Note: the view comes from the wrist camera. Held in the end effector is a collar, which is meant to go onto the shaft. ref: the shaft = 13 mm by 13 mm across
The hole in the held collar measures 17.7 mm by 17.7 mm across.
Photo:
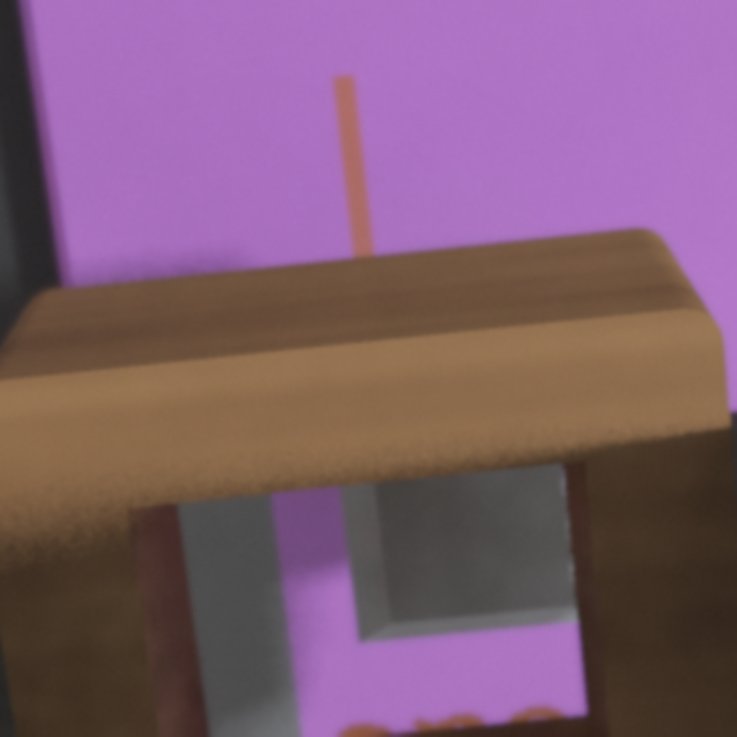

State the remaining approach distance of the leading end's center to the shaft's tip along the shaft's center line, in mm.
6.3 mm

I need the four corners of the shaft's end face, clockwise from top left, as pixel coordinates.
(371, 451), (557, 432), (574, 605), (391, 623)

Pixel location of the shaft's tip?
(473, 529)

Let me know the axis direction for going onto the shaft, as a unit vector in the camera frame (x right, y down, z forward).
[0.01, -0.20, 0.98]

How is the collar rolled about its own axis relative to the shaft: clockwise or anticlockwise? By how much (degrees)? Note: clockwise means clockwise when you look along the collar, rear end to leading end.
0.0°

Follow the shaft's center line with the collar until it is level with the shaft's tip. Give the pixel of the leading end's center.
(377, 502)

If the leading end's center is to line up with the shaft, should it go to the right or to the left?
Right

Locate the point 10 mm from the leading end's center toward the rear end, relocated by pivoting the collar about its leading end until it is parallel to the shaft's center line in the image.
(378, 664)

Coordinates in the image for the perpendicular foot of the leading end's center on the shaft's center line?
(480, 586)

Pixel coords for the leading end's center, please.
(378, 558)

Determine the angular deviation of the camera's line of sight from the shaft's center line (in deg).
24.4°

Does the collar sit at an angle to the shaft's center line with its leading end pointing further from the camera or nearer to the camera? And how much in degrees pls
Further, 0.2°

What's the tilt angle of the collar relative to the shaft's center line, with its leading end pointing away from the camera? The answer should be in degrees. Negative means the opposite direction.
0.2

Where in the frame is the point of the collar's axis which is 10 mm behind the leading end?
(379, 664)

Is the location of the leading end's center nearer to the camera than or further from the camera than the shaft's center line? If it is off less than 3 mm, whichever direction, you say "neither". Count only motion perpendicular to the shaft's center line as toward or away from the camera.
neither

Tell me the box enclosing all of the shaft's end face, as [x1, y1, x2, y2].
[371, 432, 574, 623]
